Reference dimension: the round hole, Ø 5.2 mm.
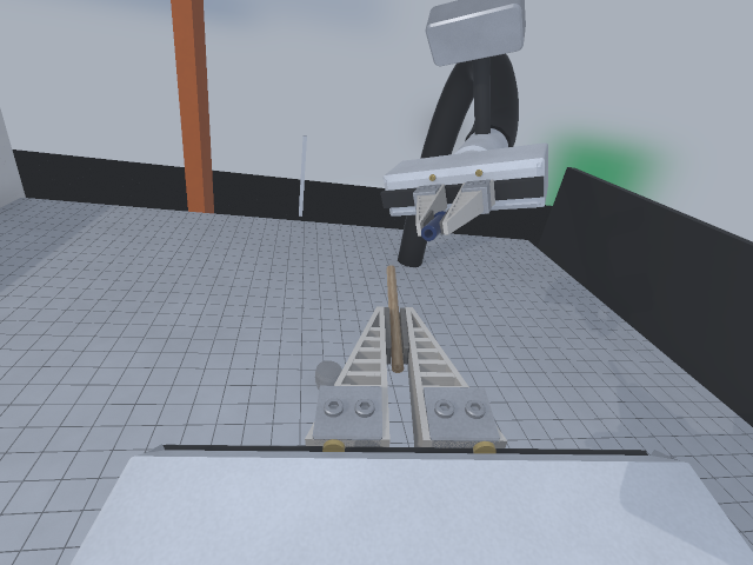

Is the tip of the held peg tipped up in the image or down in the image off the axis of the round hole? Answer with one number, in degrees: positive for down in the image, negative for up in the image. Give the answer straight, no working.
-10
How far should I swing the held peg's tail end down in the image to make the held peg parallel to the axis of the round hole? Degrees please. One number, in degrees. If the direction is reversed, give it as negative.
-10
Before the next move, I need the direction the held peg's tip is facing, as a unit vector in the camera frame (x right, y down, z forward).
[0.00, -0.55, 0.84]
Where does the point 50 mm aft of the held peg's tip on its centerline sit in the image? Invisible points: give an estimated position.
(395, 341)
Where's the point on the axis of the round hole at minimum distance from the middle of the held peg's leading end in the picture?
(392, 268)
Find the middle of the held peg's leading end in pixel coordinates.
(390, 268)
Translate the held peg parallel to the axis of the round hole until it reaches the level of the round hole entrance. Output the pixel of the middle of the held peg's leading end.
(427, 234)
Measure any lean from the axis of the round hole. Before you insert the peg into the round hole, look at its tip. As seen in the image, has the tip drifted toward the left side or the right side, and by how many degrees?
The left side, 22 degrees
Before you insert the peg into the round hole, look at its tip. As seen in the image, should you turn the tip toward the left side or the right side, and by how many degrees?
The right side, 22 degrees
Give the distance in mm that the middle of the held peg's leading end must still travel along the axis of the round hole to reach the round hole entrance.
61.8 mm
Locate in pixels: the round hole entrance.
(428, 233)
